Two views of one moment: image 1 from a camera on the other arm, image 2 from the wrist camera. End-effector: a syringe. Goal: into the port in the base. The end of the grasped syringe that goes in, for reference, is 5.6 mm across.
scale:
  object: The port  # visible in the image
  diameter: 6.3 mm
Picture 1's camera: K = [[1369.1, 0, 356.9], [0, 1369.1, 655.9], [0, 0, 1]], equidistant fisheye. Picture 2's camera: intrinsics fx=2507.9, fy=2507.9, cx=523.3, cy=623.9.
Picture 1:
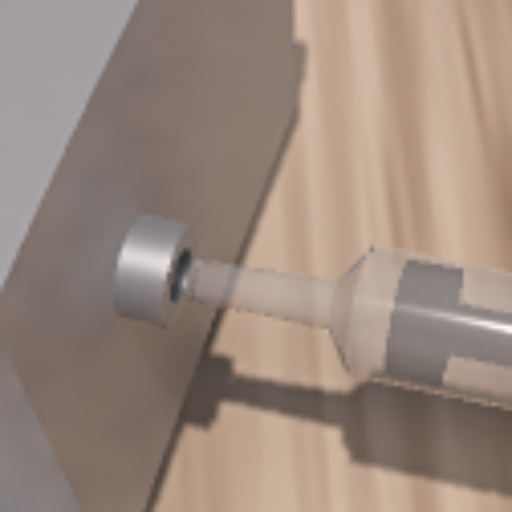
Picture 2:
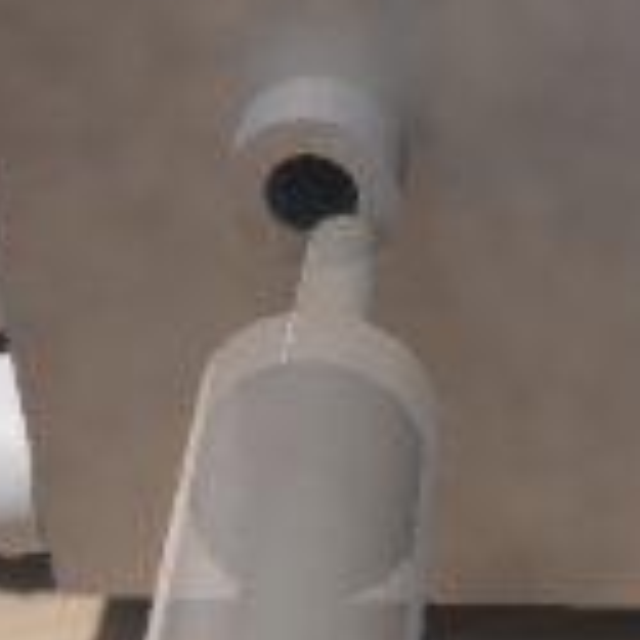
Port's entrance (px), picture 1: (180, 276)
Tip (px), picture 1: (192, 279)
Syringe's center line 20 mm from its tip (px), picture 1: (367, 311)
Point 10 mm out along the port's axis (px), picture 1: (269, 296)
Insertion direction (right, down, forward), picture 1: [-0.96, -0.26, 0.07]
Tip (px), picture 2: (344, 245)
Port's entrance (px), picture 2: (311, 196)
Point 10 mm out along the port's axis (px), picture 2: (291, 281)
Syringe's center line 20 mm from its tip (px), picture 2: (317, 420)
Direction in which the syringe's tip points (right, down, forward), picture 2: [0.02, -0.65, 0.76]
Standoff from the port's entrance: 0.3 mm
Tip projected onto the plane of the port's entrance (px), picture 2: (344, 242)
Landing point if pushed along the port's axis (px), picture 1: (189, 279)

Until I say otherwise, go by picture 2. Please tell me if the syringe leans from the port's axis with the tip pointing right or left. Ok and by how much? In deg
2° left

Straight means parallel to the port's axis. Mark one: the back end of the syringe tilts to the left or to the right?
right

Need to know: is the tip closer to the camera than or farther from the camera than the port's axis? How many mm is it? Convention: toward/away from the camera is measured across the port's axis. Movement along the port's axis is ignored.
3.0 mm farther

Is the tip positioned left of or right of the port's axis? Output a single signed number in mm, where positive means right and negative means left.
2.8

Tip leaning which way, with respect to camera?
Away from the camera.
